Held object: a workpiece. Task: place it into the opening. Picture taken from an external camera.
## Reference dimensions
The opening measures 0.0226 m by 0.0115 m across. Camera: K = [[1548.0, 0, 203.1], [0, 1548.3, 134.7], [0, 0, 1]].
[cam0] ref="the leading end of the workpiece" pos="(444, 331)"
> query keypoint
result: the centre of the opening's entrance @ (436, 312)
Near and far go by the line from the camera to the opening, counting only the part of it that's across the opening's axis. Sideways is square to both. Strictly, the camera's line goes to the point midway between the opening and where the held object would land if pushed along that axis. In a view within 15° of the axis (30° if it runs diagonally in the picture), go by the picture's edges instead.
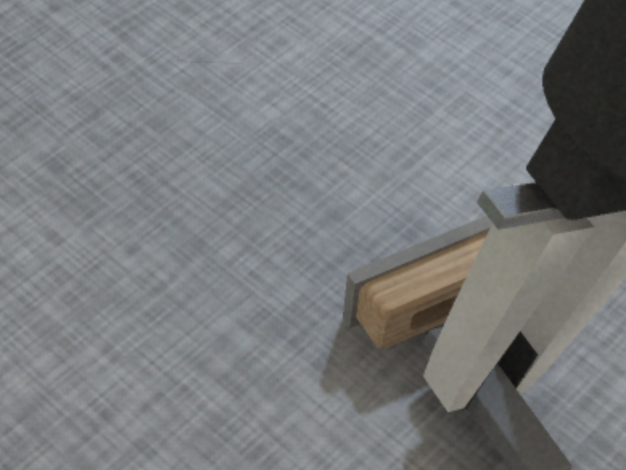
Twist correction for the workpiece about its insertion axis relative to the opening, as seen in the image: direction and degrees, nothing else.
counterclockwise 19.3°
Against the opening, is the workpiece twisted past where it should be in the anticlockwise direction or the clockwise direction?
clockwise
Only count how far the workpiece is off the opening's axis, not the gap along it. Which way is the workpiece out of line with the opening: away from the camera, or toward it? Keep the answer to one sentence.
It is out of line toward the camera.
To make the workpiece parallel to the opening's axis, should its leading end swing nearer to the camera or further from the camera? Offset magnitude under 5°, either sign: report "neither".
neither
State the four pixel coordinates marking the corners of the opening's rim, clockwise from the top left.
(412, 314), (463, 292), (459, 310), (409, 332)
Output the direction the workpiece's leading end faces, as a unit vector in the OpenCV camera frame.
[-0.45, -0.68, 0.58]
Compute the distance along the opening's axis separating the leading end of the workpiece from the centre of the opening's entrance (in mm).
10.0
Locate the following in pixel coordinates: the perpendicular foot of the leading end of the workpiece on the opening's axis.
(450, 331)
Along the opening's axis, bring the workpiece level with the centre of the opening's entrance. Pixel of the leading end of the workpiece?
(430, 311)
